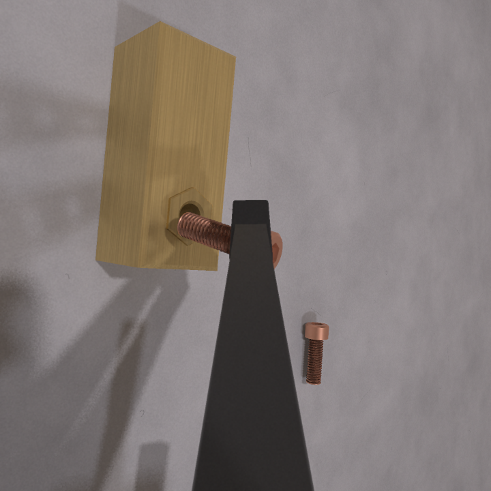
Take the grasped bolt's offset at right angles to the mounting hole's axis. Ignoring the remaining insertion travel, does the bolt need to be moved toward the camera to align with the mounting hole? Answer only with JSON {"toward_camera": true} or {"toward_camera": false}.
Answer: {"toward_camera": false}
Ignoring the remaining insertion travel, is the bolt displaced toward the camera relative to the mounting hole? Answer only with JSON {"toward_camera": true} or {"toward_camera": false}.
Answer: {"toward_camera": true}
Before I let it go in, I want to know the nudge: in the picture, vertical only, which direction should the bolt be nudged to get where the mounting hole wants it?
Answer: Up
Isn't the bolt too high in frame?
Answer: No
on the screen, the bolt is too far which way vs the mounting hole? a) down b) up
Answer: a
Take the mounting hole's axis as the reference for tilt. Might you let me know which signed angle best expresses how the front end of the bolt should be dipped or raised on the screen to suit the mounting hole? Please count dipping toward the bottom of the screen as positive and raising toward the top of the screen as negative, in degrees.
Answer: +14°
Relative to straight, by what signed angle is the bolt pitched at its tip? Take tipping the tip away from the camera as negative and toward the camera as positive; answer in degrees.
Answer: +16°
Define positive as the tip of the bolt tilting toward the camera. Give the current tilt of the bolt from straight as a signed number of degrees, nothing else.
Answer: 16
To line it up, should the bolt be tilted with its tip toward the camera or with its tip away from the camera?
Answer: Tilt it 16° with its tip away from the camera.
